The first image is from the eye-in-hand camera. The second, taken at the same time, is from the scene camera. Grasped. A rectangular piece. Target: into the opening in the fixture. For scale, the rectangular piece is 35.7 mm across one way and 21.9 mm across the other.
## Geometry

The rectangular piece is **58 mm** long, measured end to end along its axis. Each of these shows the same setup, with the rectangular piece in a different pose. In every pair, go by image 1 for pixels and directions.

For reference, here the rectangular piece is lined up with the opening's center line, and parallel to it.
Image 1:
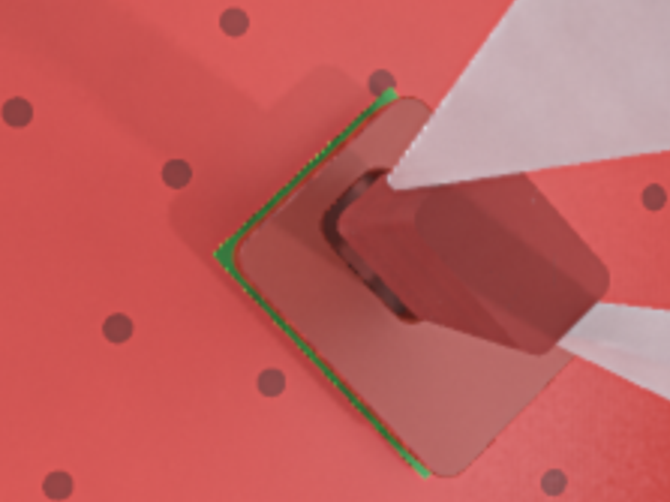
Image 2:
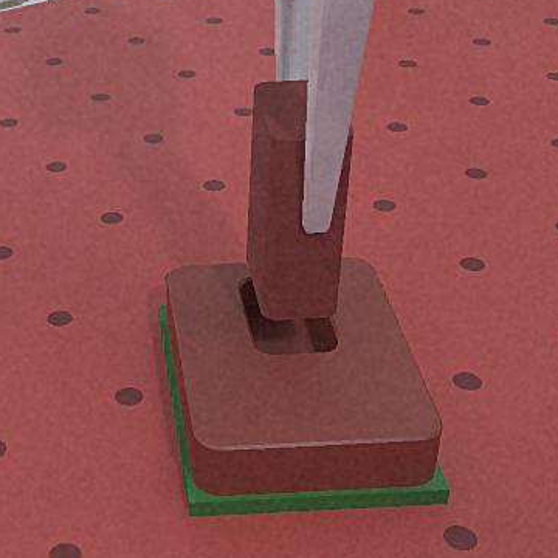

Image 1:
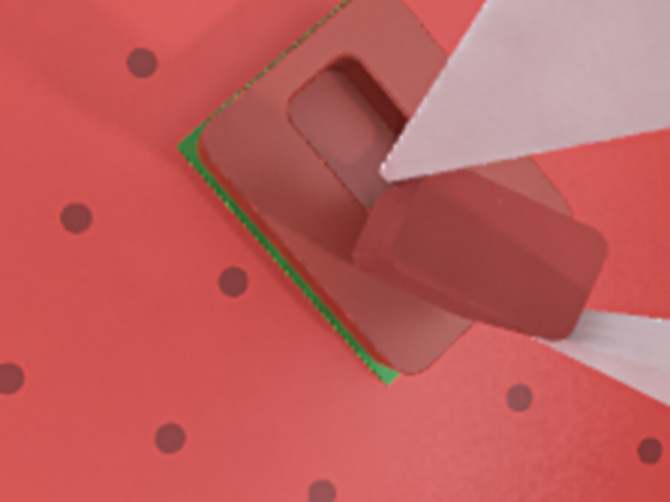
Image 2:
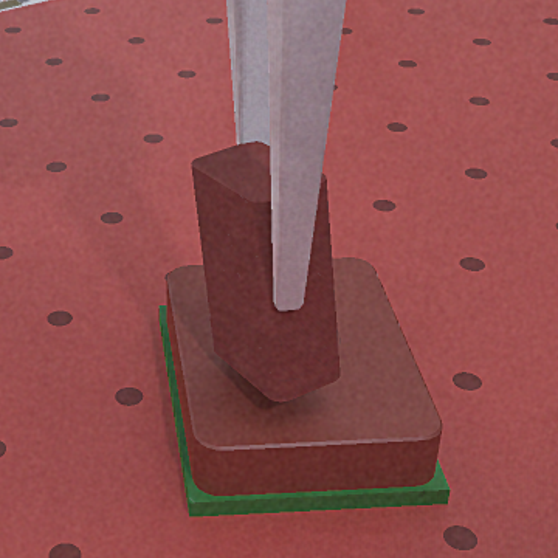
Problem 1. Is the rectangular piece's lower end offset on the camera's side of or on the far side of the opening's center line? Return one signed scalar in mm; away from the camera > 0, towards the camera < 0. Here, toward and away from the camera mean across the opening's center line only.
6.9
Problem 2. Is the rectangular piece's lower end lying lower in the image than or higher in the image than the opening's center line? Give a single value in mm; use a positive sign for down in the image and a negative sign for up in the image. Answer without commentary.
34.1
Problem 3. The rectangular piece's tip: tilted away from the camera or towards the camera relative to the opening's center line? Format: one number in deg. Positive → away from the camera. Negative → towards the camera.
8.8
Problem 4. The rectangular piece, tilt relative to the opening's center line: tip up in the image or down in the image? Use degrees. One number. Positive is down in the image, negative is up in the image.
2.8
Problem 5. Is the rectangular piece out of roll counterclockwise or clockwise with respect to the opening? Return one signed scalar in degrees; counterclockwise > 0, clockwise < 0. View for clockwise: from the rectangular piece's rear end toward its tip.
23.1
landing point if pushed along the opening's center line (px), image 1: (417,255)
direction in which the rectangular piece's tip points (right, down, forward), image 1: [-0.01, 0.03, 1.00]

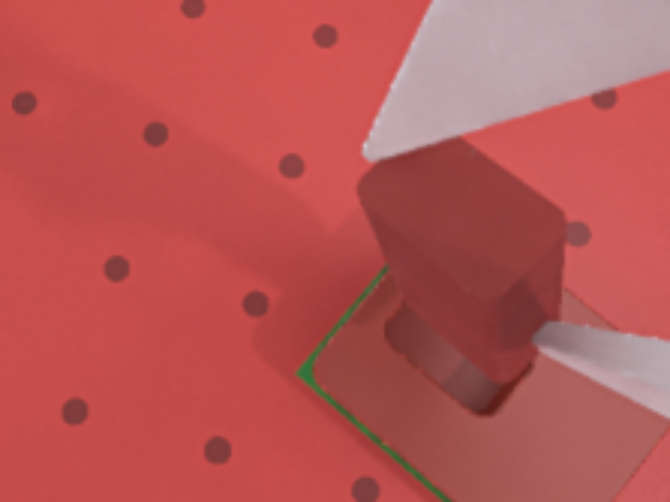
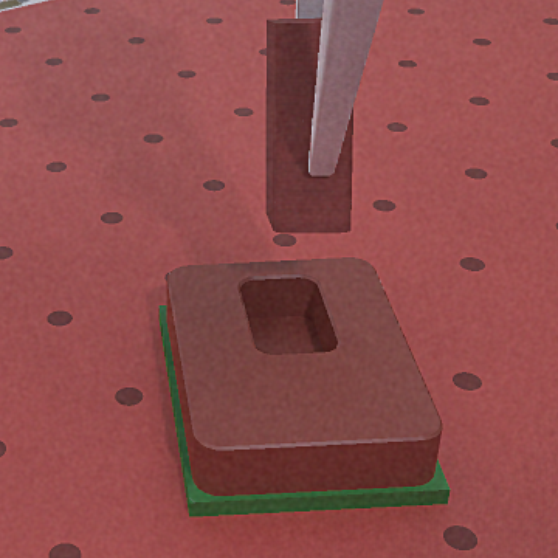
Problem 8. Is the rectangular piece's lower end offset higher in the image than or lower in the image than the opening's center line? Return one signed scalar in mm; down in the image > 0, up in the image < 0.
-7.3
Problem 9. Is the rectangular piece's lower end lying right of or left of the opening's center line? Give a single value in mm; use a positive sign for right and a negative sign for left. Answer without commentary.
-1.0
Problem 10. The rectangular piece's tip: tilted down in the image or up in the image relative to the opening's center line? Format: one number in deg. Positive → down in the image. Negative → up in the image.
14.2
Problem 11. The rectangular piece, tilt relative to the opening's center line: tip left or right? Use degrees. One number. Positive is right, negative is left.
14.6
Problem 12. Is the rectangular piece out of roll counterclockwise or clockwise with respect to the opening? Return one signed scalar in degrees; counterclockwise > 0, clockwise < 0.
-5.7
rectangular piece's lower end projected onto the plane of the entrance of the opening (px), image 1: (454,318)
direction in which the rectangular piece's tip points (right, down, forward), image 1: [0.30, 0.40, 0.86]
